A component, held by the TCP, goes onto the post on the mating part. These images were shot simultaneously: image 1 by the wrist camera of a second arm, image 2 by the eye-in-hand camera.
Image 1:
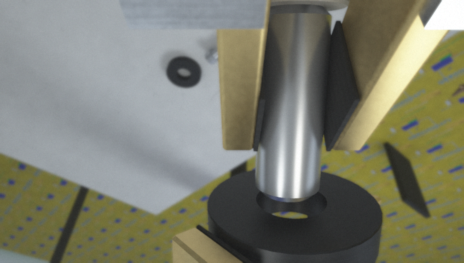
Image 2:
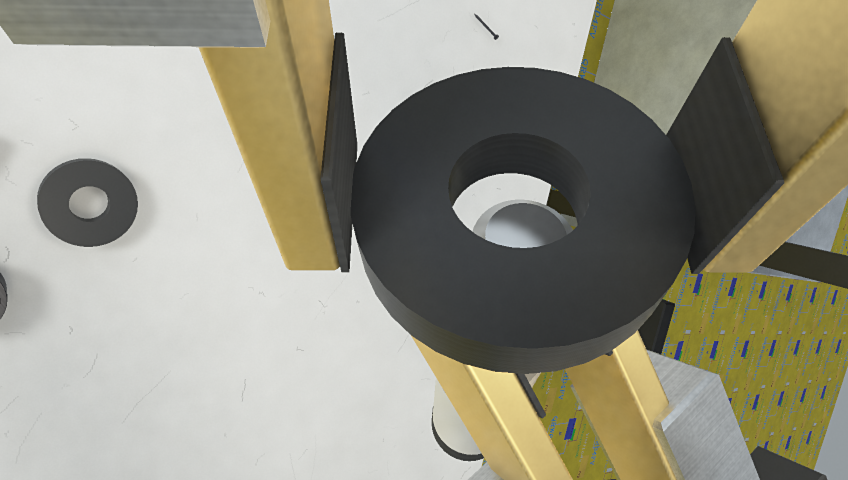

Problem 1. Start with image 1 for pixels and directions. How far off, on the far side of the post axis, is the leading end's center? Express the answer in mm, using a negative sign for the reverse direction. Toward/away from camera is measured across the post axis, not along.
2.1

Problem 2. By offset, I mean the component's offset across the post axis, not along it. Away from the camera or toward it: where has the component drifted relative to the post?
Away from it

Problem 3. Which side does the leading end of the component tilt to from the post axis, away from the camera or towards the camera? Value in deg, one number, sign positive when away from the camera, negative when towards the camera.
-3

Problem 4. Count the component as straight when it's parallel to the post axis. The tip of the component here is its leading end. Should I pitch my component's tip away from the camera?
Yes.

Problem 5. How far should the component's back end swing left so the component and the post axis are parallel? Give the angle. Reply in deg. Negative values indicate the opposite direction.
1

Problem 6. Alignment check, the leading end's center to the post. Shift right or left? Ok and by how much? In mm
left, 1.3 mm
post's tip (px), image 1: (286, 191)
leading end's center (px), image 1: (290, 199)
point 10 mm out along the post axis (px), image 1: (284, 225)
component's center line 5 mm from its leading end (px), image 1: (290, 215)
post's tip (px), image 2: (526, 237)
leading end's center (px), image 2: (512, 224)
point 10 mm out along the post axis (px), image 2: (537, 200)
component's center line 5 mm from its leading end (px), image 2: (515, 205)
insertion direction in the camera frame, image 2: [-0.01, 0.50, 0.87]
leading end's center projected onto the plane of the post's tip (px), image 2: (510, 235)
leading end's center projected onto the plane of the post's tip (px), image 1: (291, 188)
